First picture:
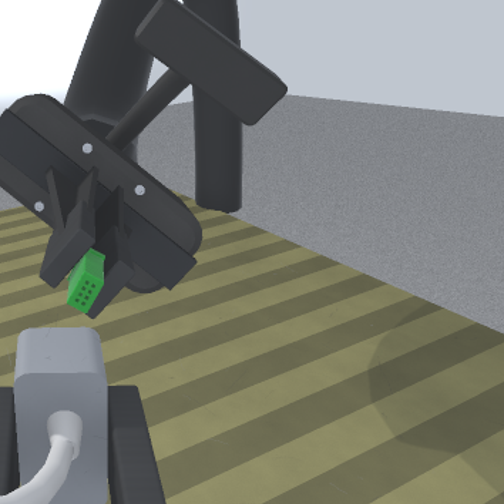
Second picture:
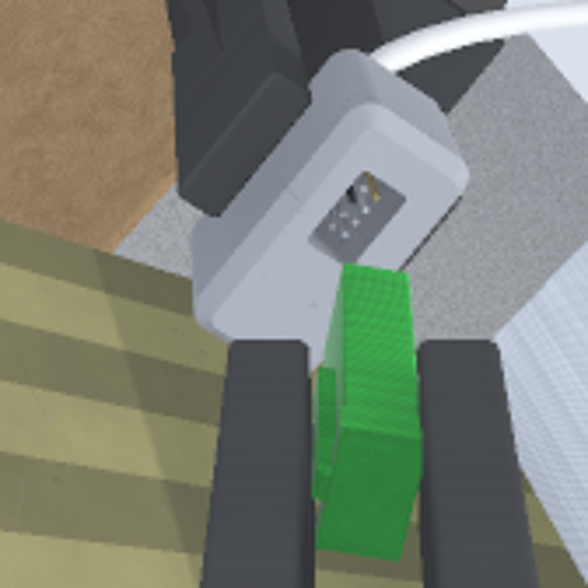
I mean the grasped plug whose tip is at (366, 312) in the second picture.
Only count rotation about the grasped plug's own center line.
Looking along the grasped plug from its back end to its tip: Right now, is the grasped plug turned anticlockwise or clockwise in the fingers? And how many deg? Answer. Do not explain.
Clockwise, 12 degrees
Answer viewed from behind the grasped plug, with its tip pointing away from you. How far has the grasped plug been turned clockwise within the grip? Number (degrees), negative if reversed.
+12
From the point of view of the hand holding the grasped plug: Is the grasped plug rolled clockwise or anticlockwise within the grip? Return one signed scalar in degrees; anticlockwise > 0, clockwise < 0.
-12
